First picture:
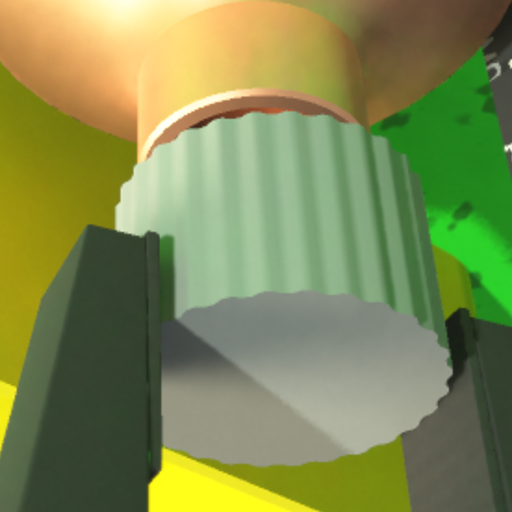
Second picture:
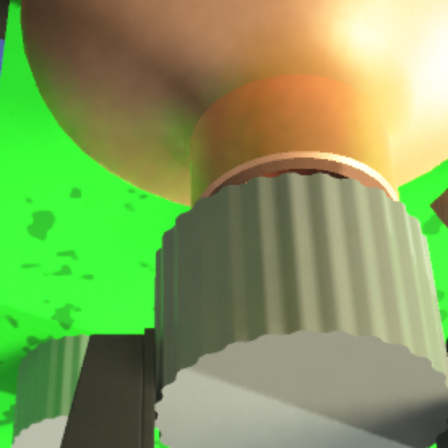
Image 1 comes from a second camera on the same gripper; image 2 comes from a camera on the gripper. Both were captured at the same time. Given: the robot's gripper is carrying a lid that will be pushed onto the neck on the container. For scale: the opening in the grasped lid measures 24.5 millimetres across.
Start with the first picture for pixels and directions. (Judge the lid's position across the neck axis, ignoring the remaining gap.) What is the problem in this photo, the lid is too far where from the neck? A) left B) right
B
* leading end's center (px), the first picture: (268, 213)
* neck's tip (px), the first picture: (255, 172)
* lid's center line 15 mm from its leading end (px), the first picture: (278, 343)
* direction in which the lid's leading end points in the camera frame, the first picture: [0.00, -0.77, 0.63]
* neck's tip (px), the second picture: (295, 227)
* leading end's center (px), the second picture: (290, 265)
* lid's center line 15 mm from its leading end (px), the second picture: (299, 379)
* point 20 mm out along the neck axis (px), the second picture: (308, 375)
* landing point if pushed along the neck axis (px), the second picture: (287, 229)
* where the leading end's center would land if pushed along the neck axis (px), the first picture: (265, 172)
